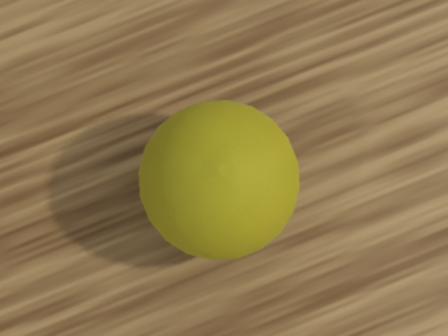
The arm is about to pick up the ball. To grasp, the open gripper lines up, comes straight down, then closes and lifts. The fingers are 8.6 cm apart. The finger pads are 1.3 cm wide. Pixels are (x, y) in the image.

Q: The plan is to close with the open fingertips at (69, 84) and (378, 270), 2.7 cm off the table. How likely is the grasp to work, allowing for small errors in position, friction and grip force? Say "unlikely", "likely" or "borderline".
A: borderline
